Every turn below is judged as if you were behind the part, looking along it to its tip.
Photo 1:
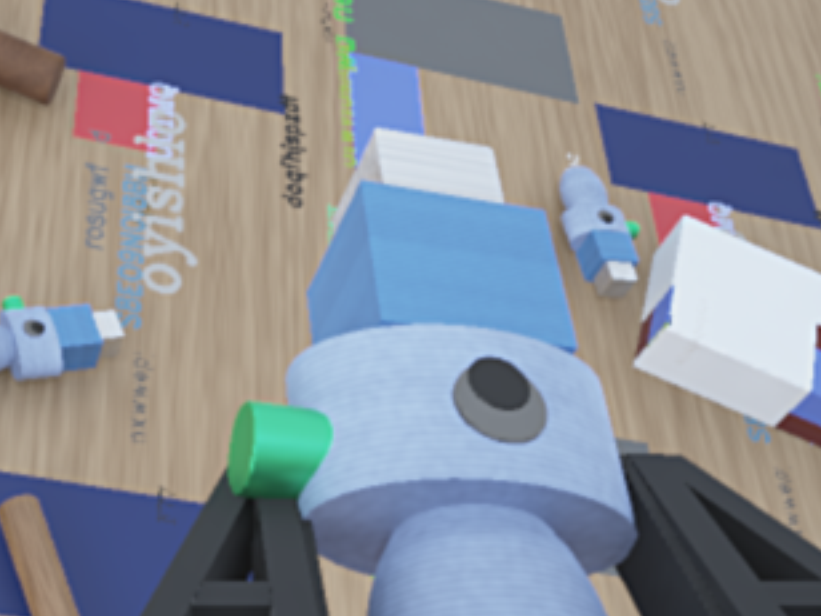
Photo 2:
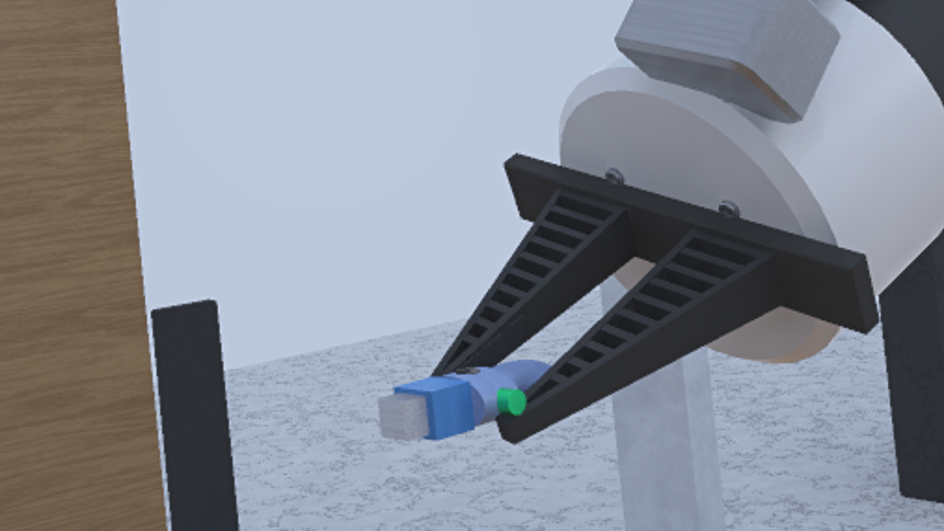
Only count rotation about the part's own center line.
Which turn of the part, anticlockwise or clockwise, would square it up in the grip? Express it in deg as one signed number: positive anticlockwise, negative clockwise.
14
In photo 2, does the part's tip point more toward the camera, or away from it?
Toward
